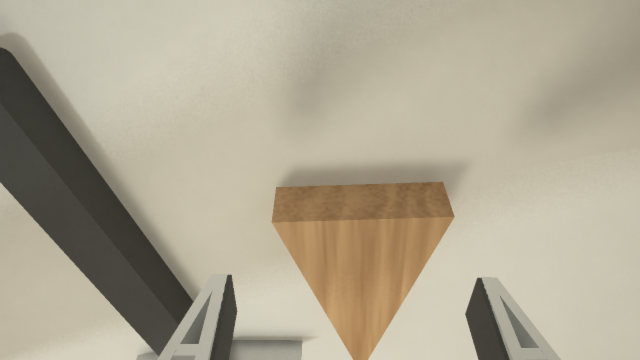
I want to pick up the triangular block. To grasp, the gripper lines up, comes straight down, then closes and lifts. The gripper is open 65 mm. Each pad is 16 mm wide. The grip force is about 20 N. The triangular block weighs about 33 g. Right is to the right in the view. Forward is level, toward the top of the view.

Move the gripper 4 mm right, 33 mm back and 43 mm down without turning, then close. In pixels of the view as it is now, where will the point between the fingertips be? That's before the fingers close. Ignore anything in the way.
[353, 259]

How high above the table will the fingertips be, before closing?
9 mm

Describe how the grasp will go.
It's held firmly, and lifts cleanly.

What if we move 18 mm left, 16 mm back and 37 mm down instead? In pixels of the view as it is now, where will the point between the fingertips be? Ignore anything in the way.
[294, 239]

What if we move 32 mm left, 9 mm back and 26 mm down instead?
[252, 249]
